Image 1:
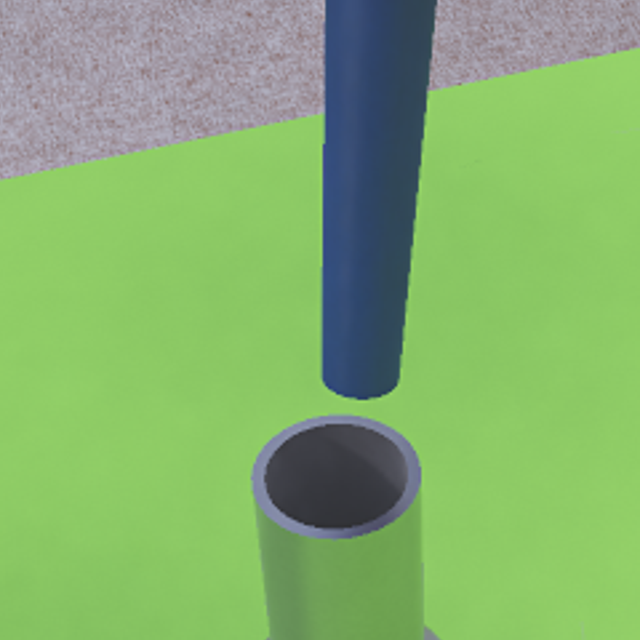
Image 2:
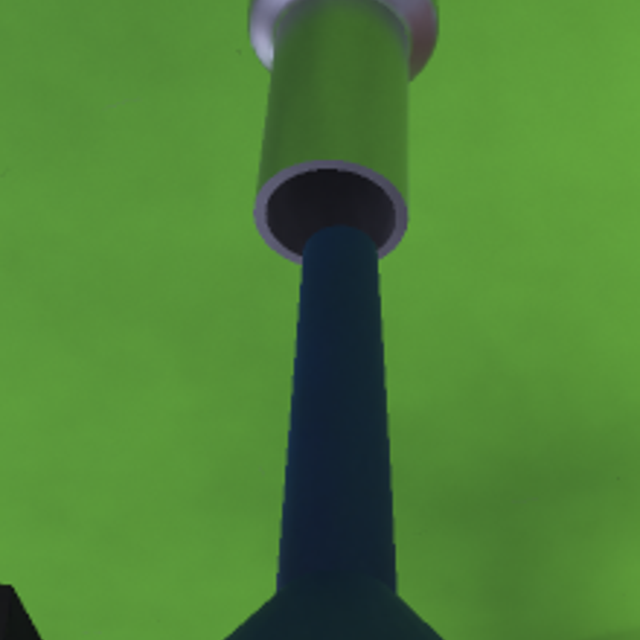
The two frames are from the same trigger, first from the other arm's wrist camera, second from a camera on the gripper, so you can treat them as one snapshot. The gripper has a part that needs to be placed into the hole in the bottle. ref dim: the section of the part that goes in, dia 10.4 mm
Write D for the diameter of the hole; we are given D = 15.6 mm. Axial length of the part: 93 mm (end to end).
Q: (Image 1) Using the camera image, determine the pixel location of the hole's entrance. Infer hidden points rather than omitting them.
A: (336, 475)
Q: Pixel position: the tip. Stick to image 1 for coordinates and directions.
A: (360, 375)
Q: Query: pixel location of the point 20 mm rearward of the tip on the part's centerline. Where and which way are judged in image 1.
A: (369, 211)
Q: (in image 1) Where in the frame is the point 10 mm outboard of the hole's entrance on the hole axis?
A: (331, 409)
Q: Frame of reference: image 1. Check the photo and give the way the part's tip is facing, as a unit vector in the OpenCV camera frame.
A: [-0.04, 0.74, 0.67]
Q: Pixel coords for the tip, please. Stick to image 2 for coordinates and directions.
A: (340, 255)
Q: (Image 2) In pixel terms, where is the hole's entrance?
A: (330, 217)
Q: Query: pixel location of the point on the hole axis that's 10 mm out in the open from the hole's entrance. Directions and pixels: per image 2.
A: (326, 278)
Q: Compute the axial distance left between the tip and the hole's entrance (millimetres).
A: 10.9
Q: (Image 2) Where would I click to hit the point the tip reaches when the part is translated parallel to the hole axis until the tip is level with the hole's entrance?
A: (344, 188)
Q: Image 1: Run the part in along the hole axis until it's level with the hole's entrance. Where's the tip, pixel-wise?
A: (364, 447)
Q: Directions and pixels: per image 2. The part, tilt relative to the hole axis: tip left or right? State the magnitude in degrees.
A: 2° left
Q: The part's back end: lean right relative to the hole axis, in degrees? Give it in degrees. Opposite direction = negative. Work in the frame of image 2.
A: 2
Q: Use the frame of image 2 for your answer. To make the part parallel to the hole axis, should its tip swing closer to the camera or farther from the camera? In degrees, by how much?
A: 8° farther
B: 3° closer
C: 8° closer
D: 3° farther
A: C
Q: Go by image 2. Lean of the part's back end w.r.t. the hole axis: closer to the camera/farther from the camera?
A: closer
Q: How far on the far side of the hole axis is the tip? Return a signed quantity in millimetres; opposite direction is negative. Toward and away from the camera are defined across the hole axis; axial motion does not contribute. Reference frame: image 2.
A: -4.8
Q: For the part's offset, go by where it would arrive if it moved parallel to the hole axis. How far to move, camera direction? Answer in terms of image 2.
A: 4.8 mm away from the camera.
